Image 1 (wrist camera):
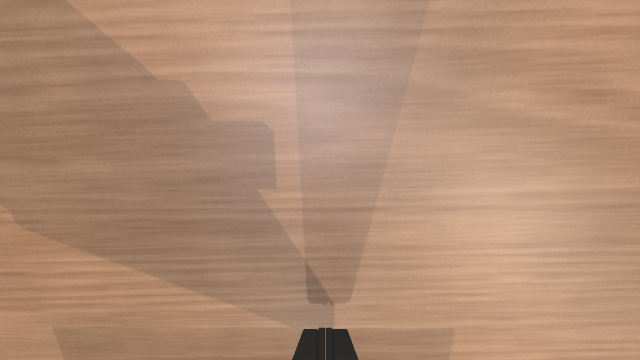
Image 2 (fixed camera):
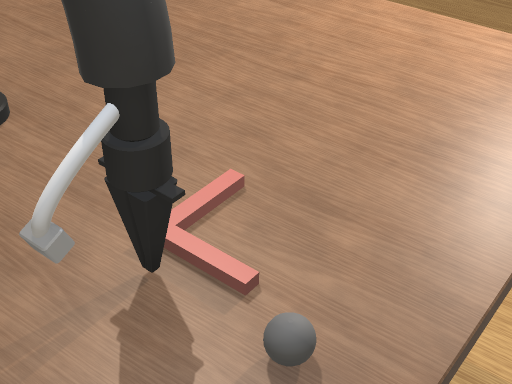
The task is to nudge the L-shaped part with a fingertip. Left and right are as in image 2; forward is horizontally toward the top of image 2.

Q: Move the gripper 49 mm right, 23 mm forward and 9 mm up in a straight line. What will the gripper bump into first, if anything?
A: The L-shaped part
